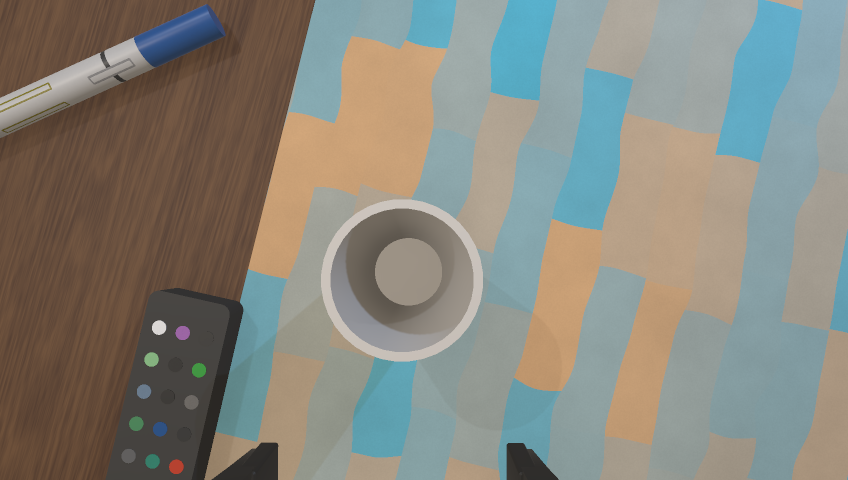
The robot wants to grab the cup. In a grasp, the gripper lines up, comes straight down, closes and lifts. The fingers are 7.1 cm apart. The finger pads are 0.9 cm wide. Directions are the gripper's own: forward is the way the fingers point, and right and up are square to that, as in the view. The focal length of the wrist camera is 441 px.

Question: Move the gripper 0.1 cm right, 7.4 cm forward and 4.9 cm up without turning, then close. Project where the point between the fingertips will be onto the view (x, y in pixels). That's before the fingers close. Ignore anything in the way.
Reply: (405, 284)

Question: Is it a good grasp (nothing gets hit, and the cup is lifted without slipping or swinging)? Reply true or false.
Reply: true

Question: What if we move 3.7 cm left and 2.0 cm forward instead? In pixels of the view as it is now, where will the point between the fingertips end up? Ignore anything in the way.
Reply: (292, 435)

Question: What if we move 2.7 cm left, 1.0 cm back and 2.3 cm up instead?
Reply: (297, 396)

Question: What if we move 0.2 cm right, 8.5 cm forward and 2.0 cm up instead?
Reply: (408, 340)
